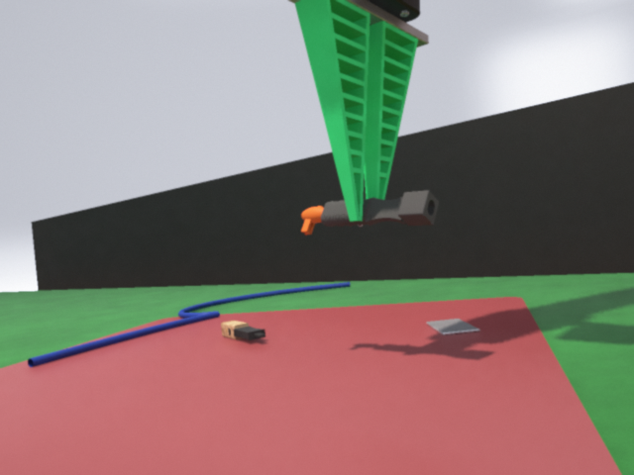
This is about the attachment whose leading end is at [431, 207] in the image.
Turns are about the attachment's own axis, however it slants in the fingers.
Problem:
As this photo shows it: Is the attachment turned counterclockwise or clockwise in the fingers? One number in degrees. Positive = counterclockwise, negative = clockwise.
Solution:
-27
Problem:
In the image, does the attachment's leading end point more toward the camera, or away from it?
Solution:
Toward
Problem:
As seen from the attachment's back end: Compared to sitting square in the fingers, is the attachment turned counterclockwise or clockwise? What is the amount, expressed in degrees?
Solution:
Counterclockwise, 27 degrees
